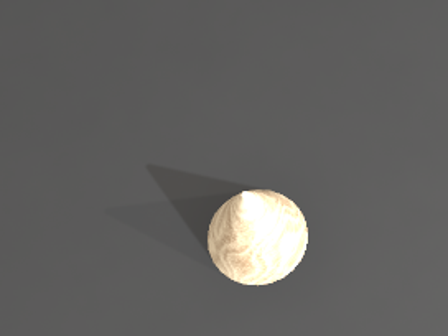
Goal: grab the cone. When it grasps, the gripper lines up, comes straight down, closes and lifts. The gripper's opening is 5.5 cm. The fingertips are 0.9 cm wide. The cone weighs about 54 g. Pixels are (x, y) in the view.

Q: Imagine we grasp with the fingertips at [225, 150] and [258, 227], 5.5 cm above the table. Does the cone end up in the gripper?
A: Yes
